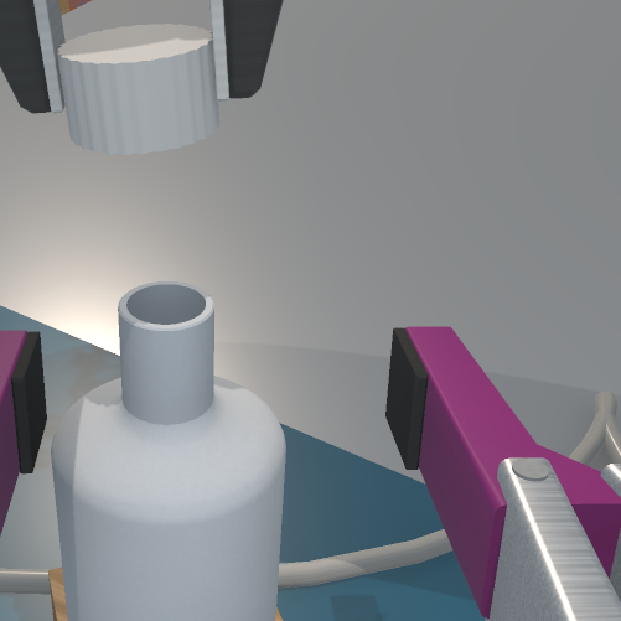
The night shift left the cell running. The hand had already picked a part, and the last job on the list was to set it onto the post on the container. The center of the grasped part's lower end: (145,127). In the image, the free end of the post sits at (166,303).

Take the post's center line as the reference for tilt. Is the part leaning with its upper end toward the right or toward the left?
Its upper end is leaning toward the left.
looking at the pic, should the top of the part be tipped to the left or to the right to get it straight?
right
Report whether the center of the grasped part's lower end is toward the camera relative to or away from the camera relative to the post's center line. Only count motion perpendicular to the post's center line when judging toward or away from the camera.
Toward
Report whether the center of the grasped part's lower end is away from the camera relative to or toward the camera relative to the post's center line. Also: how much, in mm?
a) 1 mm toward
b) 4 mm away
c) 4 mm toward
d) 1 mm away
c
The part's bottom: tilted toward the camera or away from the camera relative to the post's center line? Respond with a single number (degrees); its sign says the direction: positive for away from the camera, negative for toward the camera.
-1
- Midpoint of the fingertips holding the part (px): (142,97)
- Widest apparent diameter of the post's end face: 96 px
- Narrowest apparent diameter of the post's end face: 49 px
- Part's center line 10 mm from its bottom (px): (136,56)
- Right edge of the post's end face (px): (214,302)
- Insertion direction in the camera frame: [0.00, 0.88, 0.48]
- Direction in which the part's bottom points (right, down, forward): [0.08, 0.88, 0.47]
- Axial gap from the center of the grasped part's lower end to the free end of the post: 30 mm
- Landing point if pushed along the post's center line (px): (150,315)
